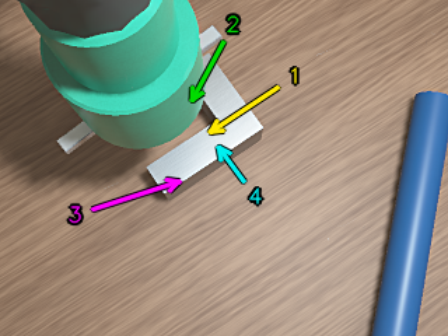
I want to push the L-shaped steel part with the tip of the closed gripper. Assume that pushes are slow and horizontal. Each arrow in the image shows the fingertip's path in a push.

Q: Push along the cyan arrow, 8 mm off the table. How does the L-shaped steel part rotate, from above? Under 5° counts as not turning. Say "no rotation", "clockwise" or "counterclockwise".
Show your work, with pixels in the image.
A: The push goes from (243, 181) to (218, 147).
In the image, it goes mostly up.
The center of mass is at (209, 131).
The push's line passes through the center of mass.
Pushing up, through the center of mass, slides it with almost no turn.
Answer: no rotation
